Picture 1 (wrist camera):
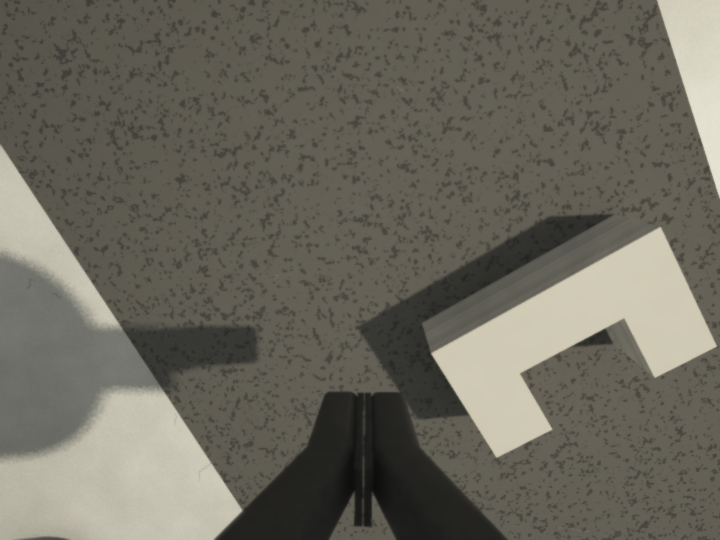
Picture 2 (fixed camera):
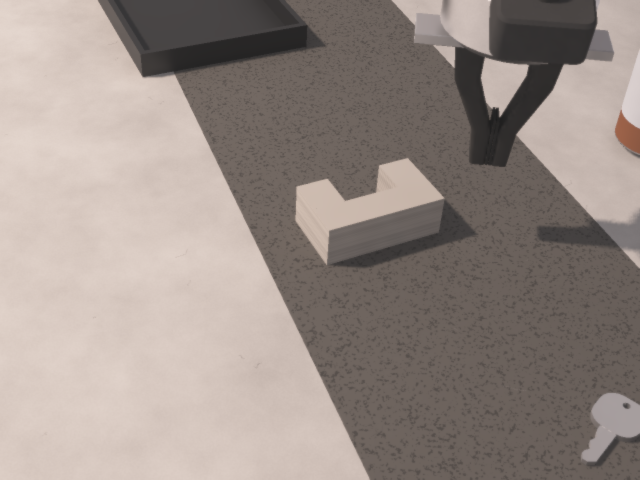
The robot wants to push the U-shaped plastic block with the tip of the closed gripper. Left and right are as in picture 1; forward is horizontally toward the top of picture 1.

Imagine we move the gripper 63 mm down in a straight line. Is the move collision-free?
No
